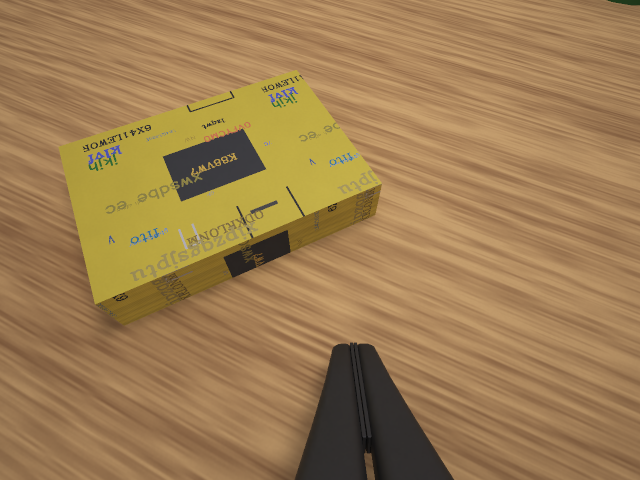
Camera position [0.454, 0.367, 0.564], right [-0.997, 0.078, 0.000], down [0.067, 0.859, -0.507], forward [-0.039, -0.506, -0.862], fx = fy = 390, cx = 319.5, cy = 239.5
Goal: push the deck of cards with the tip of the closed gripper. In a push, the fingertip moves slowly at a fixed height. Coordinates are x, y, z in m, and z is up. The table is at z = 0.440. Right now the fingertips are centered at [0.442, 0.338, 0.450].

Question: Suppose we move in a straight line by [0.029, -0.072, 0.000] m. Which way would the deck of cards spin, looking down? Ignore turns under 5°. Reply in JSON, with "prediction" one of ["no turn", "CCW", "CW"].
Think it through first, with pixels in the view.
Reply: The push goes from [353, 349] to [255, 166].
In the view, it goes mostly up.
The center of mass is at [221, 181].
The push's line passes right of the center of mass.
Pushing up, right of the center of mass, turns it counterclockwise.
Answer: {"prediction": "CCW"}
